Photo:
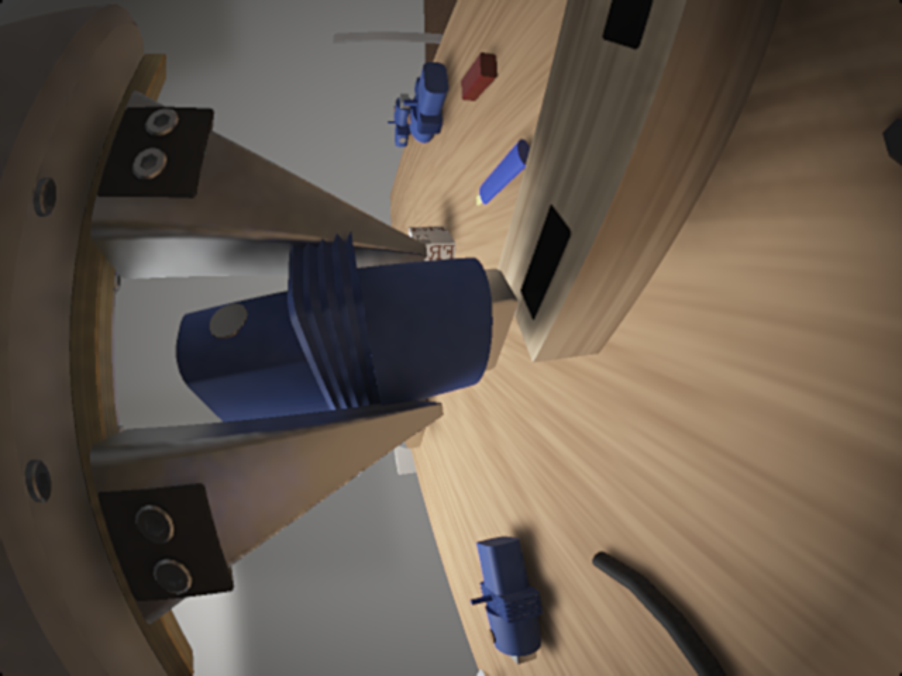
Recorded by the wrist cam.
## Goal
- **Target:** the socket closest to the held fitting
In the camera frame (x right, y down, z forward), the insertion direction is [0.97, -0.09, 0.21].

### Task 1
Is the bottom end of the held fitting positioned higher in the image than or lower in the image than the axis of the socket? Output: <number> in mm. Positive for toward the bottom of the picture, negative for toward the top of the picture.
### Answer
+12.1
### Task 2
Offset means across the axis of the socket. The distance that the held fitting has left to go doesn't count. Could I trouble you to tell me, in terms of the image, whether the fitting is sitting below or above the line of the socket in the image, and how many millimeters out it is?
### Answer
Below, 12.1 mm
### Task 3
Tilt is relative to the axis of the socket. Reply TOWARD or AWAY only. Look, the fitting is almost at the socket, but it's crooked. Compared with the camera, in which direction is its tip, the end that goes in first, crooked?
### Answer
AWAY
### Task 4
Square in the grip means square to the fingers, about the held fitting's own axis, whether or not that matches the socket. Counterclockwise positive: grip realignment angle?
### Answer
-32°
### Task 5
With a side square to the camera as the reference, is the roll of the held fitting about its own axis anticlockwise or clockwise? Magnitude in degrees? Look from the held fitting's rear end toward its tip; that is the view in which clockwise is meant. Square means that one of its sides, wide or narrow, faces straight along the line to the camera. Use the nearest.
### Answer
Anticlockwise, 36°
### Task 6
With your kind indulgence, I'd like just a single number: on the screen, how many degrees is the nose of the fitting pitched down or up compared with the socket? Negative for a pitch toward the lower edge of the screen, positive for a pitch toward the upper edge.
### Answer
+5°
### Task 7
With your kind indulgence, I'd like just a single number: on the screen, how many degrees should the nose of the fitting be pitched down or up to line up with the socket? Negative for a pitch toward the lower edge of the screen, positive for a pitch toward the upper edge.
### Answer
-5°
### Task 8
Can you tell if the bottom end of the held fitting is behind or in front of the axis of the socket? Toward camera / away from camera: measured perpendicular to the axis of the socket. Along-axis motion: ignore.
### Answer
Behind
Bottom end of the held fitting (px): (497, 322)
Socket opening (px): (542, 265)
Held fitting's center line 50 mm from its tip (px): (272, 365)
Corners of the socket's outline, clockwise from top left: (550, 202), (572, 232), (533, 322), (519, 290)
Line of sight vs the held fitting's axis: 68°
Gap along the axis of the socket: 8.7 mm
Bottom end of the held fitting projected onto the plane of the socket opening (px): (532, 319)
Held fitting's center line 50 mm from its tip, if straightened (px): (271, 342)
